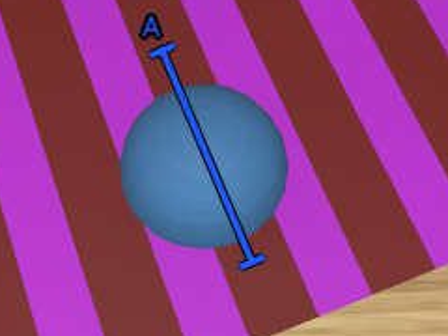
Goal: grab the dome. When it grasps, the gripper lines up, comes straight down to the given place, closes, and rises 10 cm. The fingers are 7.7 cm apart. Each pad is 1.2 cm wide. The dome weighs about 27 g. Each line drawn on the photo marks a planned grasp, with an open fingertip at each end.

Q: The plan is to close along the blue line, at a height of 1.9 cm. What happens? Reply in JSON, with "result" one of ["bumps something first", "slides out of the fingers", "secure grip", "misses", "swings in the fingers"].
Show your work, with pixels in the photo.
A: Open fingertips: (162, 50) and (251, 262)
Way in: clear.
The fingers overlap it by 0.9 cm from their tips.
They meet a corner or a slope.
That's too steep for friction to hold.
Answer: {"result": "slides out of the fingers"}
